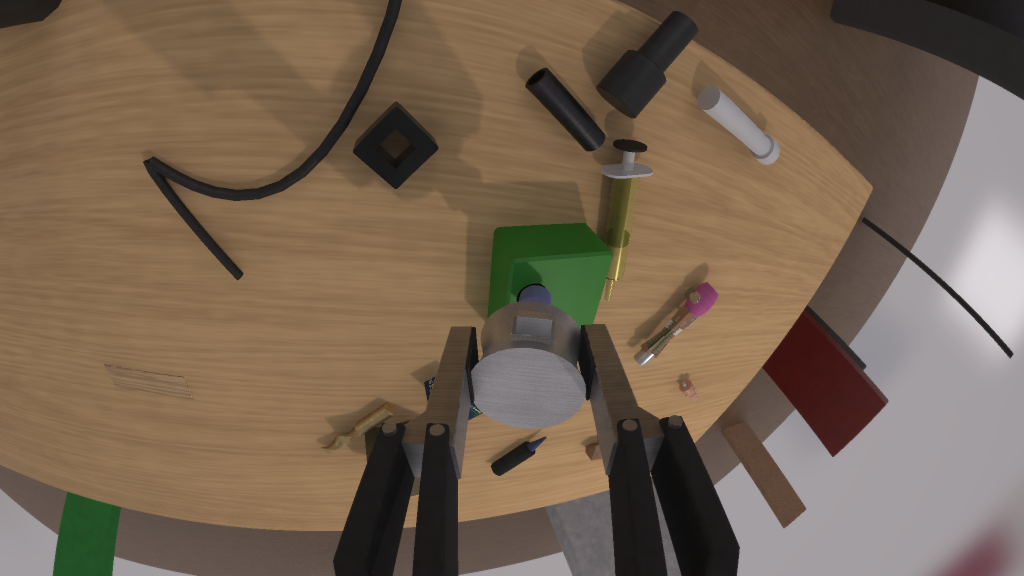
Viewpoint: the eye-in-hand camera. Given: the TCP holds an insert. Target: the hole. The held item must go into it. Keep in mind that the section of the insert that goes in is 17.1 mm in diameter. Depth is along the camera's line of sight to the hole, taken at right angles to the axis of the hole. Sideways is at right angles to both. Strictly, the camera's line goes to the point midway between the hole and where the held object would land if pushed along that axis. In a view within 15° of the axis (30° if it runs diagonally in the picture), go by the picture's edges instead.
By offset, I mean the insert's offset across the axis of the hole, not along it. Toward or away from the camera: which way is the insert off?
Toward the camera
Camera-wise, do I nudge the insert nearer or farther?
farther
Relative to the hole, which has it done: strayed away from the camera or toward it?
toward
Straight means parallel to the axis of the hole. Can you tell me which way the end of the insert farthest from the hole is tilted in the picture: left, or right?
Left
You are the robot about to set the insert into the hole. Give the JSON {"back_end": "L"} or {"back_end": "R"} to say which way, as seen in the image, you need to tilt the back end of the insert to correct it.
{"back_end": "R"}
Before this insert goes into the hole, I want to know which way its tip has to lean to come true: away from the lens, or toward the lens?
Toward the lens
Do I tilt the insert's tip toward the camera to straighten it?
Yes.
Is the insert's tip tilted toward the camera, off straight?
No.
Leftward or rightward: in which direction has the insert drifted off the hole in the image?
Rightward
